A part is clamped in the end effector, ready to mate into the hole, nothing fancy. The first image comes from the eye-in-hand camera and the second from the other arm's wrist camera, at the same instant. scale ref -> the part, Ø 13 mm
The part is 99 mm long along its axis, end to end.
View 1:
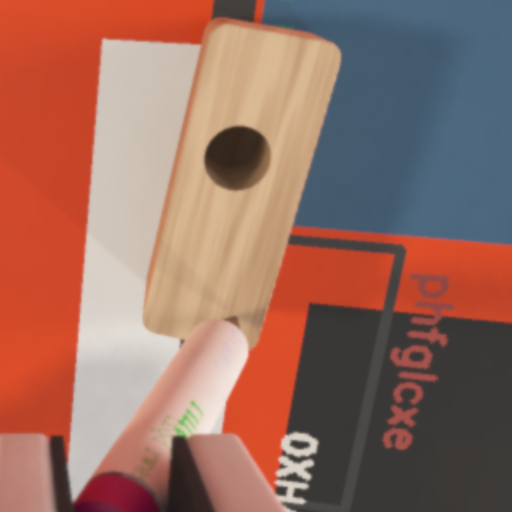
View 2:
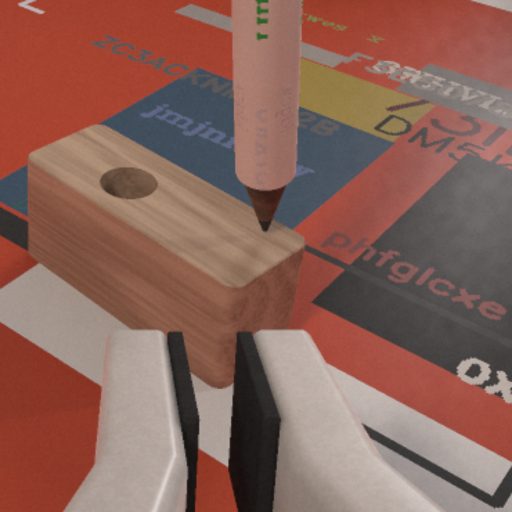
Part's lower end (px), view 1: [234, 318]
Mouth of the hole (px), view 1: [237, 158]
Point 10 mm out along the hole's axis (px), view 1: [240, 167]
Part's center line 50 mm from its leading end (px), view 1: [183, 405]
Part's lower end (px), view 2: [265, 229]
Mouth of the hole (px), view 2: [128, 182]
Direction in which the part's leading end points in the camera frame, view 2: [0.13, 0.69, 0.71]
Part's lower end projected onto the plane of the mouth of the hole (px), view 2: [264, 234]
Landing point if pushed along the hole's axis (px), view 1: [234, 316]

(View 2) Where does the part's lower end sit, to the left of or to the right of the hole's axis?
Right

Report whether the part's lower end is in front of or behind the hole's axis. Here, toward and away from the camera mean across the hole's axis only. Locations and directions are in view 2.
In front

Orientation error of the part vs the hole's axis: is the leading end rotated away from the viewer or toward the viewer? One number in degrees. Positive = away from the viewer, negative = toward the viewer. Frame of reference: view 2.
12

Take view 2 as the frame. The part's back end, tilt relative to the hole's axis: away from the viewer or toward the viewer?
Toward

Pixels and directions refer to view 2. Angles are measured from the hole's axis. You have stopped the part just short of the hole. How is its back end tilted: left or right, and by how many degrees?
Left, 7°
